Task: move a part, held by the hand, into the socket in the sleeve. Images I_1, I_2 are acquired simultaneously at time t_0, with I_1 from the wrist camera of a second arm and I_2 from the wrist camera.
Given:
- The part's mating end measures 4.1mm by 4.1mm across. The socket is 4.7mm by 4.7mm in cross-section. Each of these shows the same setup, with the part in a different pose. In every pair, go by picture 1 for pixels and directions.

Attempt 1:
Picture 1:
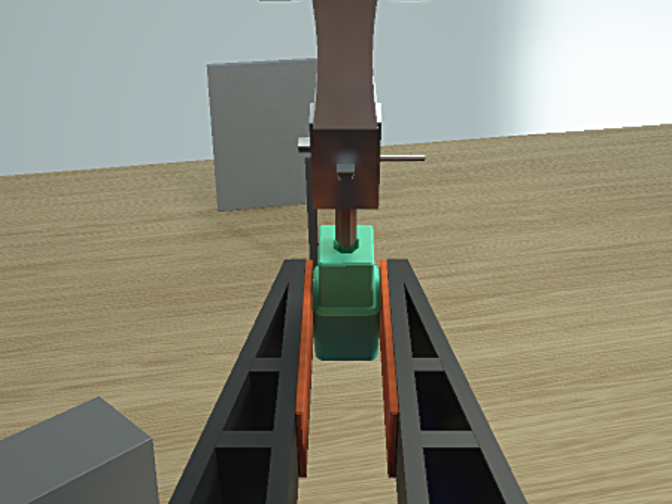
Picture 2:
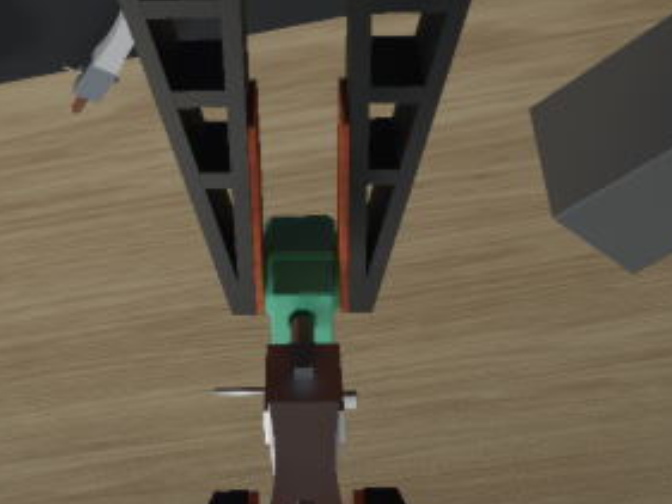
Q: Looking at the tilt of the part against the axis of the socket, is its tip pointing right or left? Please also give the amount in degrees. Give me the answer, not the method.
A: 0°
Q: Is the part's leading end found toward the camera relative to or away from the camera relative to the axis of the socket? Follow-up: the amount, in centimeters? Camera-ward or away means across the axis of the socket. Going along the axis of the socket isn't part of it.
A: 0.0 cm
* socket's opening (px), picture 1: (346, 243)
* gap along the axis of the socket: 0.0 cm

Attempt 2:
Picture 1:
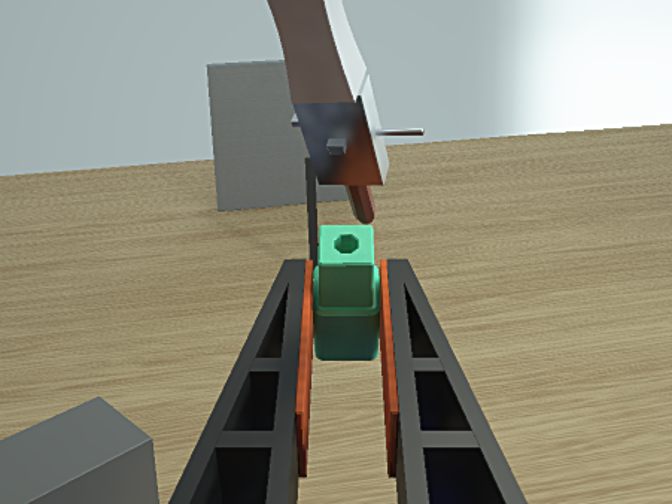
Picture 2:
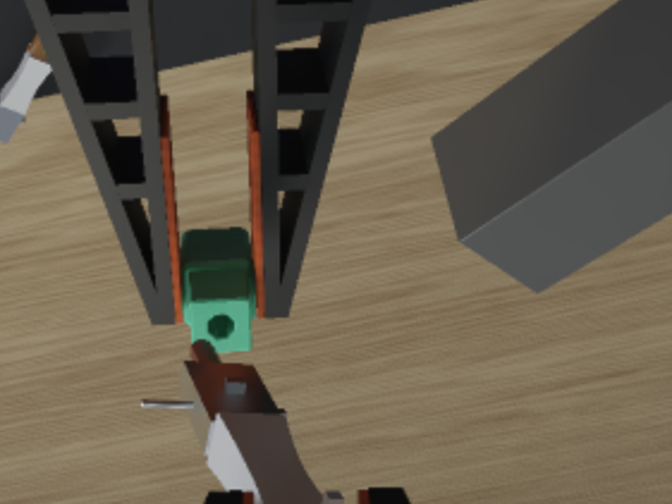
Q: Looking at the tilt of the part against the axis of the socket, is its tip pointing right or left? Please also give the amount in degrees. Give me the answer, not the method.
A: right, 12°
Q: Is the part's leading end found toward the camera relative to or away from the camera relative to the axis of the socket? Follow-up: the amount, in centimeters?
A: 0.0 cm
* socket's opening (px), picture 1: (346, 243)
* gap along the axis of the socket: 0.7 cm

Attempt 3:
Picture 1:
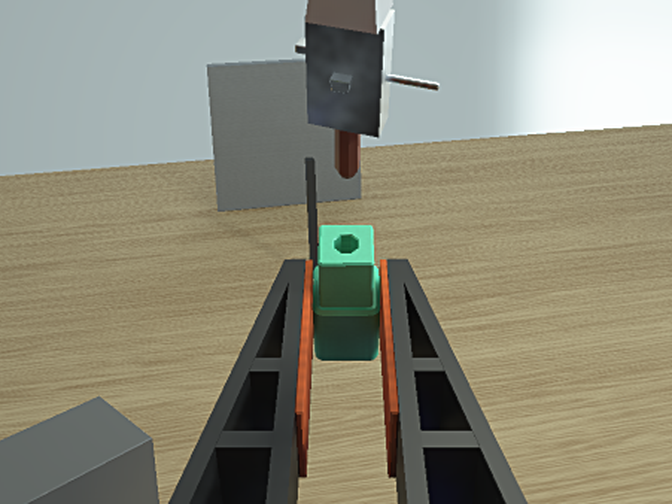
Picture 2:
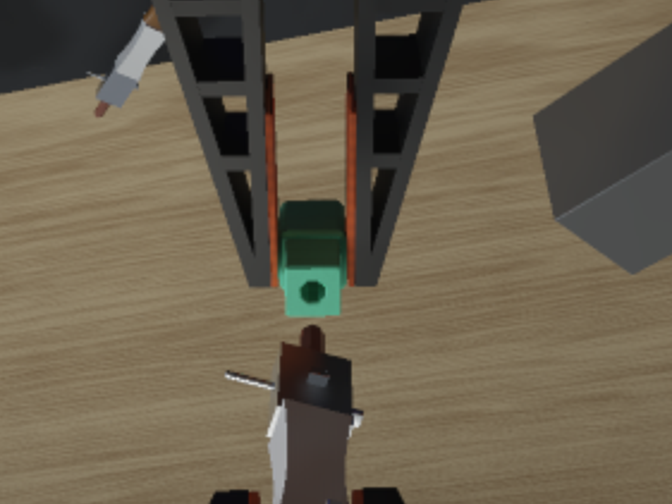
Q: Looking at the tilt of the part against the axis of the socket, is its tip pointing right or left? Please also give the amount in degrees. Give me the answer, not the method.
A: left, 1°
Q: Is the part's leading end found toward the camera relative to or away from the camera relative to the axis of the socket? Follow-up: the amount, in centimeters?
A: toward, 0.4 cm
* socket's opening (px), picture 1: (346, 243)
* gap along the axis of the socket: 2.1 cm

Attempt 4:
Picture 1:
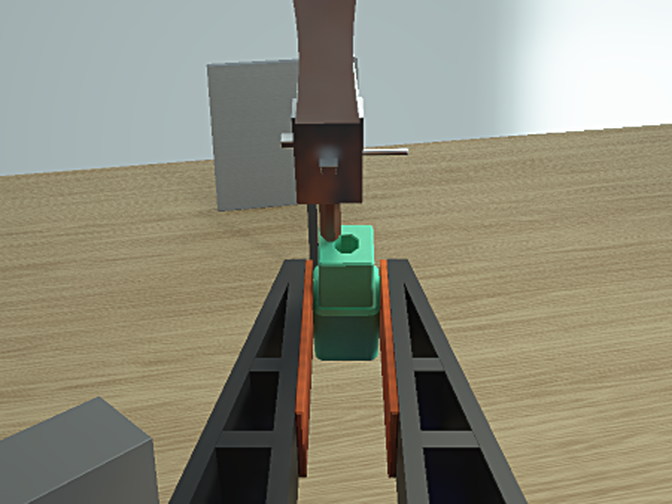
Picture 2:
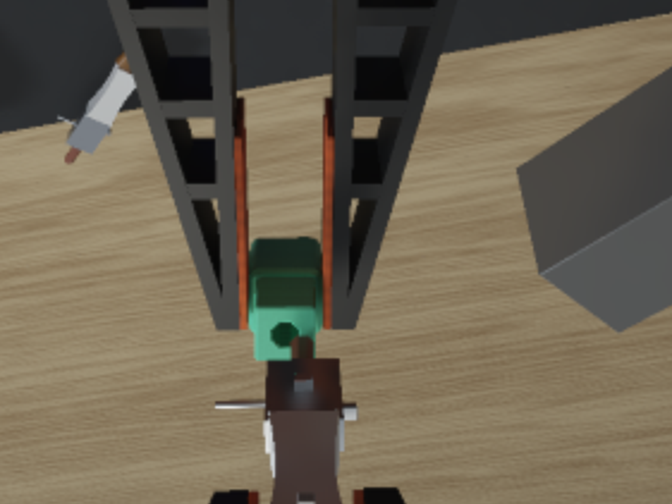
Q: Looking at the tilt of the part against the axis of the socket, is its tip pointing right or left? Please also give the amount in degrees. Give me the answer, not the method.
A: 0°
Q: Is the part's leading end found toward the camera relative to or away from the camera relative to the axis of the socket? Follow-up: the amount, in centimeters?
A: away, 0.1 cm
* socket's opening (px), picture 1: (346, 243)
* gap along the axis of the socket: 0.1 cm

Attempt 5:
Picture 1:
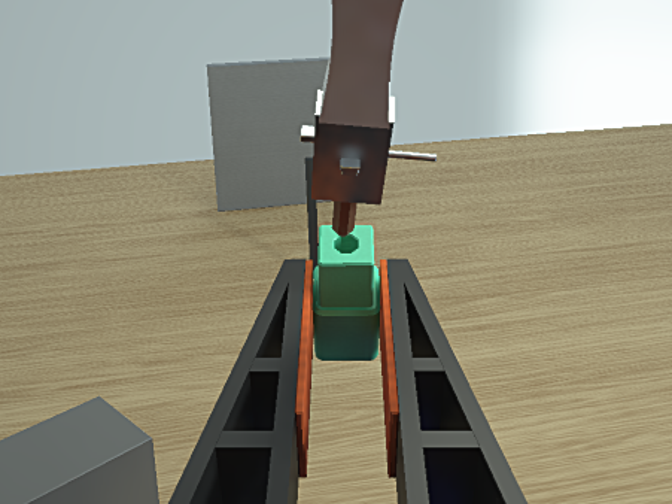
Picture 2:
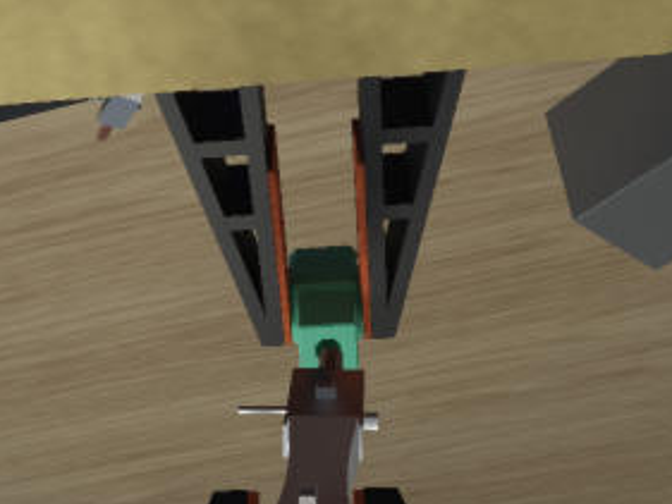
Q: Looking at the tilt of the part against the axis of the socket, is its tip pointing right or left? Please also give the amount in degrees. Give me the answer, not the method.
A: left, 4°
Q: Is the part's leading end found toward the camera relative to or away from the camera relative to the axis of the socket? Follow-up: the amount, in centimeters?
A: toward, 0.4 cm
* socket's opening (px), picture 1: (346, 243)
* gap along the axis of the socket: 0.7 cm
